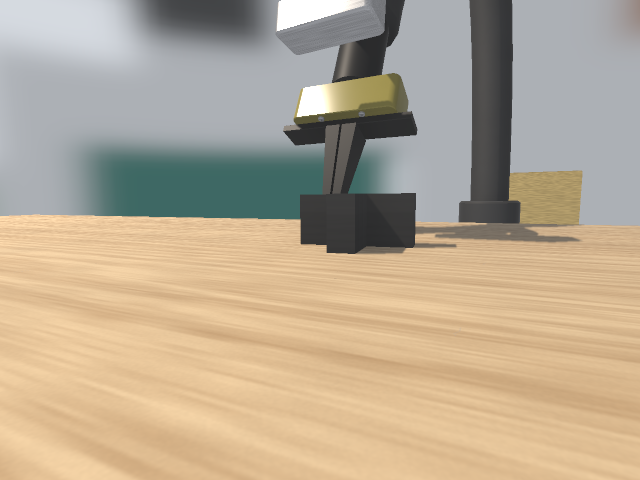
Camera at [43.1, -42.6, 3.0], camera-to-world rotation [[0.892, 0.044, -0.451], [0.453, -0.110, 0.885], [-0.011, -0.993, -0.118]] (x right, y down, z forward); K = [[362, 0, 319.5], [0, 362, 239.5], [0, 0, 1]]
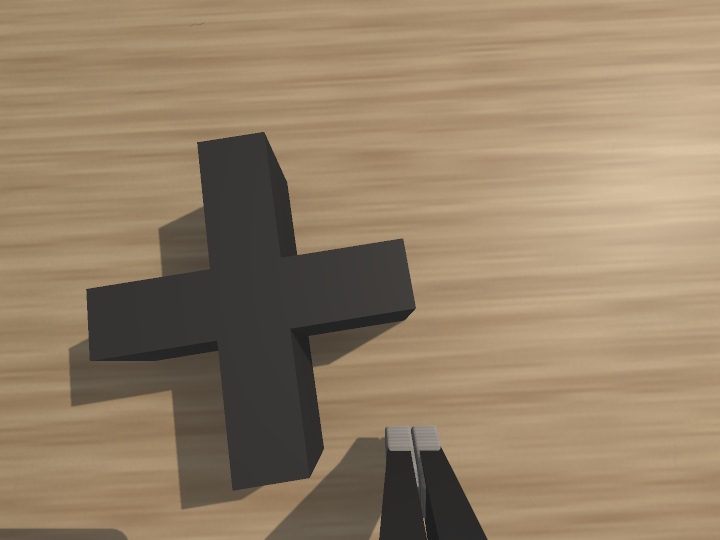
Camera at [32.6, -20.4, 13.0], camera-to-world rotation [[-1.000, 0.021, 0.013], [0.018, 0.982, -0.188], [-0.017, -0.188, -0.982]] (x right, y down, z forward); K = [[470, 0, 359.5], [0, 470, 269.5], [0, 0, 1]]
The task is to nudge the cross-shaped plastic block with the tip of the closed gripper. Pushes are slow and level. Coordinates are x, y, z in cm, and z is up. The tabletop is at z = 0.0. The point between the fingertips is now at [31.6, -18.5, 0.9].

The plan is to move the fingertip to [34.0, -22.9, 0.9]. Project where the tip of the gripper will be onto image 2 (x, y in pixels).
[311, 263]

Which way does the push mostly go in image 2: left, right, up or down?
up

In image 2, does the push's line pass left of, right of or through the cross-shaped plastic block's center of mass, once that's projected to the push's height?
Right of it

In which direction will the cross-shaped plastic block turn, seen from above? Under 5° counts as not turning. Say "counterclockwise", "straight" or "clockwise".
counterclockwise
